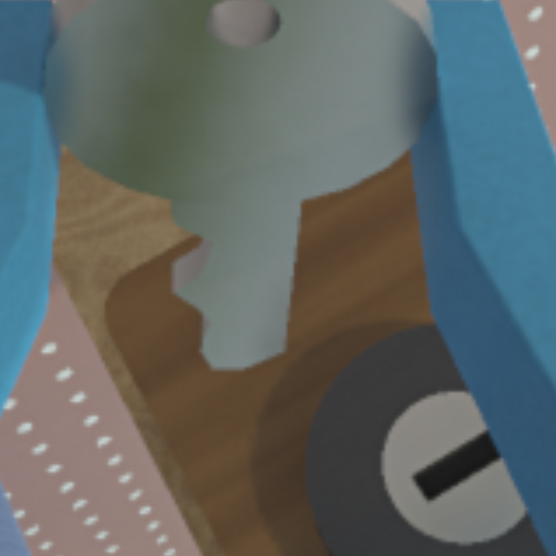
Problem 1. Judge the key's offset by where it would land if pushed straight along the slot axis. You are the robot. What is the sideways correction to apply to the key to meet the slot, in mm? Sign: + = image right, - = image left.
+17.4 mm
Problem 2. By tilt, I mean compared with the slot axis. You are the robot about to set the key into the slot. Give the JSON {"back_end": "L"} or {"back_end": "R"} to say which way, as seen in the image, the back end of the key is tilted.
{"back_end": "R"}
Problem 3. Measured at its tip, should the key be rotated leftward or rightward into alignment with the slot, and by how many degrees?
Rightward, 11°
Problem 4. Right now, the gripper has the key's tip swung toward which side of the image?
Left
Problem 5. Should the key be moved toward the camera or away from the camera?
toward the camera
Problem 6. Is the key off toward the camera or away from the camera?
away from the camera
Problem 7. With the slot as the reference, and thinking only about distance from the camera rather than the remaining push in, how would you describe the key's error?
Further from the camera than the target
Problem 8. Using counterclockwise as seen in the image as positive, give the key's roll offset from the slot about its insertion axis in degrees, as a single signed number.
-27
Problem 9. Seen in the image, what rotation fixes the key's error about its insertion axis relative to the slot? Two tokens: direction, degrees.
anticlockwise 27
